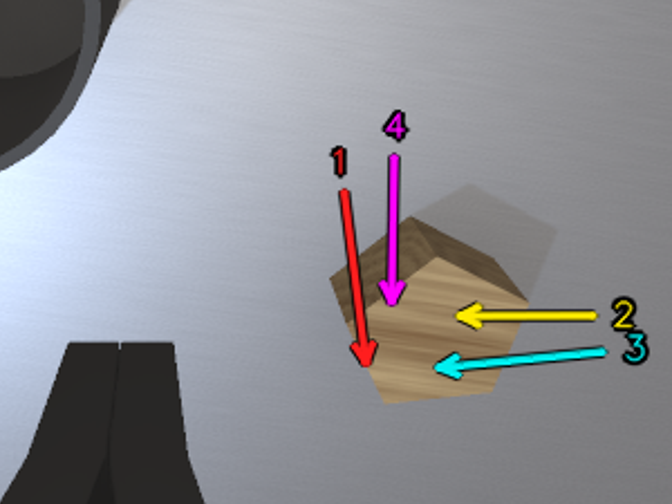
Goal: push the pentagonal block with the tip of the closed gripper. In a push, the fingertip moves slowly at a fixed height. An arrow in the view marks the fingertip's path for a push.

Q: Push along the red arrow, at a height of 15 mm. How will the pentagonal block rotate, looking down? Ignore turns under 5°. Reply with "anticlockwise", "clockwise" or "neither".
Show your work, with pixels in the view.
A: The push goes from [344, 192] to [365, 362].
In the view, it goes mostly down.
The center of mass is at [423, 313].
The push's line passes left of the center of mass.
Pushing down, left of the center of mass, turns it counterclockwise.
Answer: anticlockwise
